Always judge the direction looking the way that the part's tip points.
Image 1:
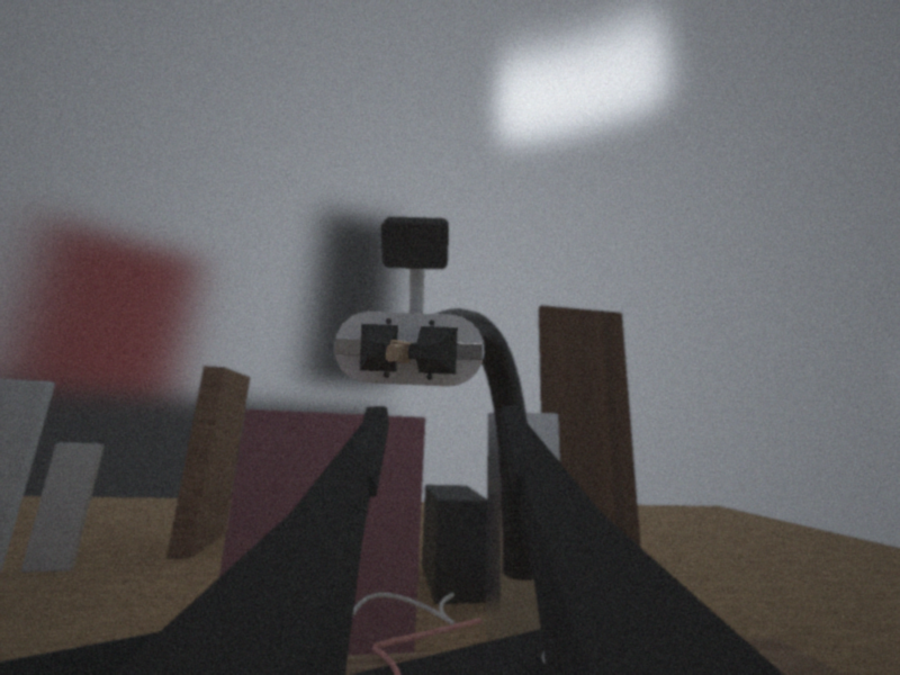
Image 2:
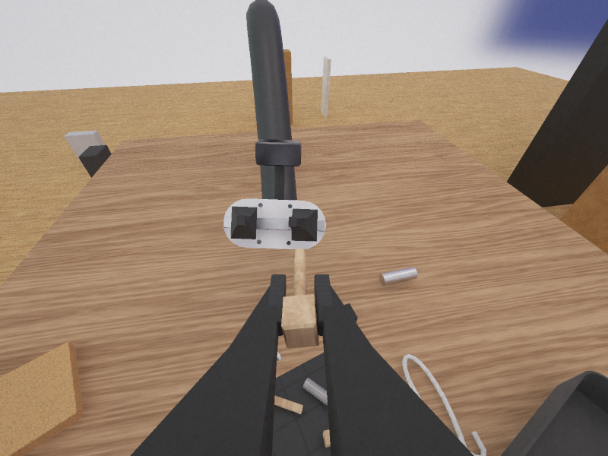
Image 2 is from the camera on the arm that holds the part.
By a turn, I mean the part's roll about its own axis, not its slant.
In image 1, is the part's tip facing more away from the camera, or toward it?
Toward

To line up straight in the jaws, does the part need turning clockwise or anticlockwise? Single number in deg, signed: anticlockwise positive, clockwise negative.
-7
